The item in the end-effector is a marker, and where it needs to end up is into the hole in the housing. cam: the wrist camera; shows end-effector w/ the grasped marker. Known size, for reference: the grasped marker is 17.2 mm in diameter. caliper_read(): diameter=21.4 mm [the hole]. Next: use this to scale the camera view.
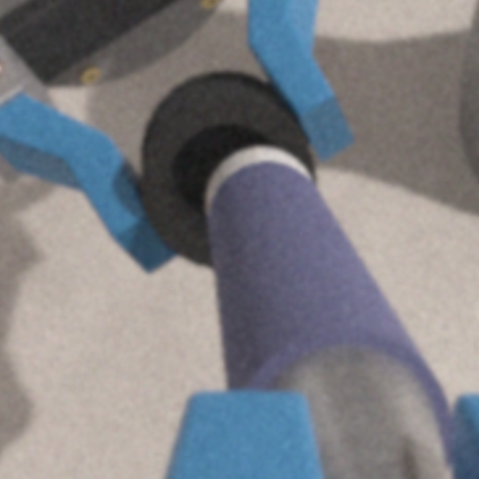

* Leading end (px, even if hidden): [260, 200]
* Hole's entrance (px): [228, 183]
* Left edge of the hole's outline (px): [168, 183]
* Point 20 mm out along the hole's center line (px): [231, 208]
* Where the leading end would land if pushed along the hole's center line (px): [254, 174]
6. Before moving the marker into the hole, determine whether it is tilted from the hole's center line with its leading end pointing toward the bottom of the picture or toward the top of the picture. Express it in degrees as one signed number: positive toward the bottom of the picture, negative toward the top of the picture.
0
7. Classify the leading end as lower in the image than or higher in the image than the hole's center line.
Higher
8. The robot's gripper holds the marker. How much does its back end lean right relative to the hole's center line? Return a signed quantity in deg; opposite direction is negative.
1
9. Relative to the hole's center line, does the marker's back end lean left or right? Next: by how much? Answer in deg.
1 degree right
